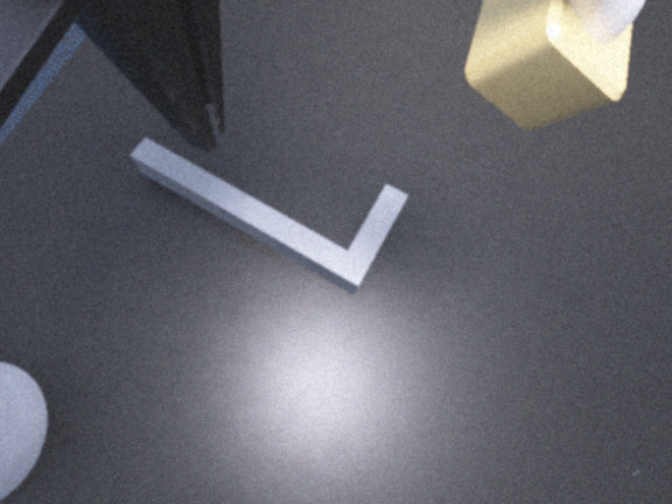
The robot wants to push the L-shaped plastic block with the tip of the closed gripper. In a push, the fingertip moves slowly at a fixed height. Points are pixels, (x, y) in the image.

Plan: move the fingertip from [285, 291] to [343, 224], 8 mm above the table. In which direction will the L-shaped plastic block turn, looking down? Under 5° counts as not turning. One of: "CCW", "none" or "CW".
CCW
